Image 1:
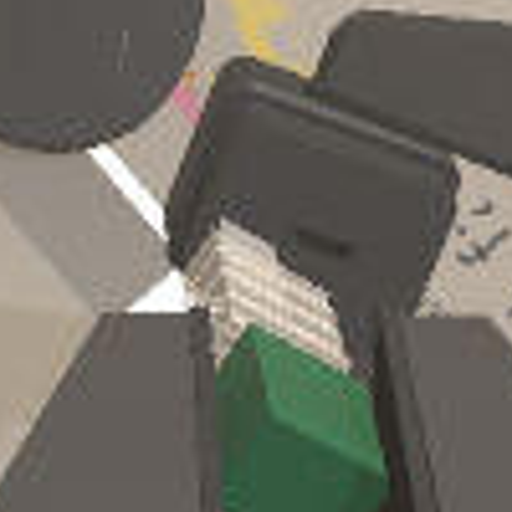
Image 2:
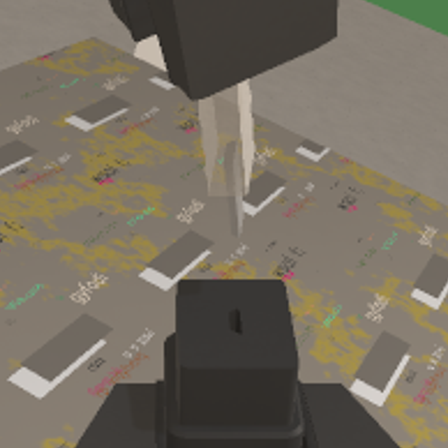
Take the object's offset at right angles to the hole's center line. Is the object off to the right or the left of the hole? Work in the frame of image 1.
It's off to the left.
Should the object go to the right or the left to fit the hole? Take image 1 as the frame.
It should go to the right.
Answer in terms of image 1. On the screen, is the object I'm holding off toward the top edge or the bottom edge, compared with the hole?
top
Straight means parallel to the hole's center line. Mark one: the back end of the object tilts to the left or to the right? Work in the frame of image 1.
right
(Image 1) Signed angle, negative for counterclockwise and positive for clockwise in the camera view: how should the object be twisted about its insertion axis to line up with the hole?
-10°
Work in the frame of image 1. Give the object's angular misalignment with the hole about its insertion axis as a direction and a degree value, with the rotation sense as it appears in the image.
clockwise 10 deg
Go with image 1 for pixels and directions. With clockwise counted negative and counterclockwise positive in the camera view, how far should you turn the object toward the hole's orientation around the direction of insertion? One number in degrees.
+10°
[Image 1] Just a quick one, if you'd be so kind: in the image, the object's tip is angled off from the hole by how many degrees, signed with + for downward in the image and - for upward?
-9°
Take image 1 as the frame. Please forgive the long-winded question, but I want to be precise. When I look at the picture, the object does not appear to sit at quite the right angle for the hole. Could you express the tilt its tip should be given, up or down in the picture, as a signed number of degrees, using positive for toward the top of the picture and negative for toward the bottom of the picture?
-9°
